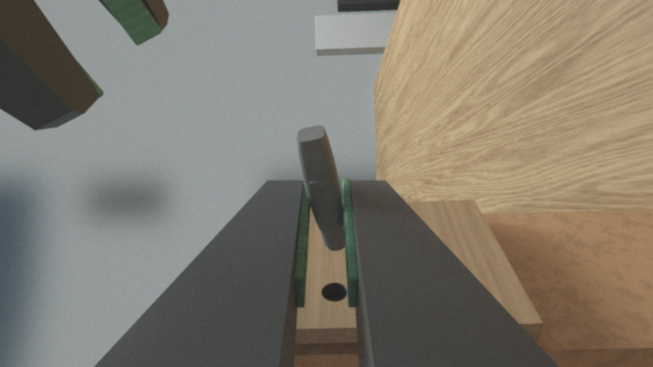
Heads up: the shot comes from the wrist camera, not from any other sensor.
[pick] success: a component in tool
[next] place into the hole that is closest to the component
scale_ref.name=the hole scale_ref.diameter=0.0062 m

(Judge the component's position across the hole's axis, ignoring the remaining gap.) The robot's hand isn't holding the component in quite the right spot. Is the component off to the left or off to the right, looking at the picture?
It's off to the right.
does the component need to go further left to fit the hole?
yes
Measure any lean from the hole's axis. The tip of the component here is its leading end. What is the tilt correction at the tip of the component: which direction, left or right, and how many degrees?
Left, 9°
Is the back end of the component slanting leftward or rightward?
It slants leftward.
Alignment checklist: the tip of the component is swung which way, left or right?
right
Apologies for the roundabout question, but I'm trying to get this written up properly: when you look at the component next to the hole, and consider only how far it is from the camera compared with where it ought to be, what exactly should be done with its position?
Move it farther from the camera
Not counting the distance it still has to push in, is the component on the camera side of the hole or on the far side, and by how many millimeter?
On the camera side, 1.7 mm.
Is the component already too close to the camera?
Yes
